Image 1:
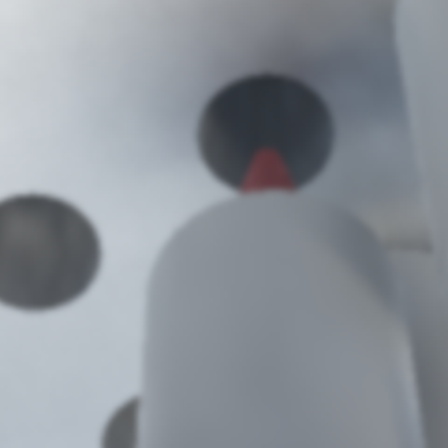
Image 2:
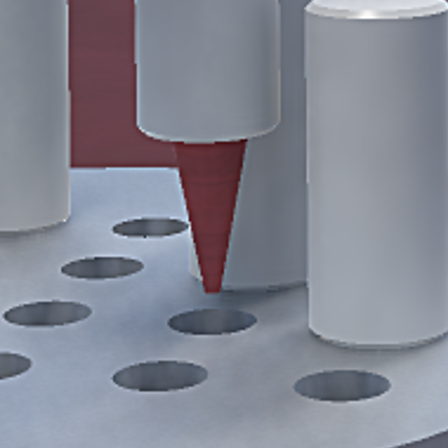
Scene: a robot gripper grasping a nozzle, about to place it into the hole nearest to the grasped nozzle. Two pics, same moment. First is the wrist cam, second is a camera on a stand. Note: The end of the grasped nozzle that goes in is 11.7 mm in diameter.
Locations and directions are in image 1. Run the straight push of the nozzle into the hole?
Yes. It's lined up and straight, so slide it straight in.
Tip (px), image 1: (267, 160)
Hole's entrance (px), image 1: (265, 136)
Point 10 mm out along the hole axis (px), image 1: (268, 187)
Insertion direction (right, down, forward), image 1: [-0.02, -0.39, 0.92]
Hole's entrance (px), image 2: (212, 321)
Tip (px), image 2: (212, 291)
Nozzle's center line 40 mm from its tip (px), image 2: (207, 20)
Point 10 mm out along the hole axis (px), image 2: (211, 254)
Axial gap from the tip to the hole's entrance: 4.5 mm
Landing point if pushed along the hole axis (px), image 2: (212, 321)
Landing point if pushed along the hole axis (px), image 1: (266, 137)
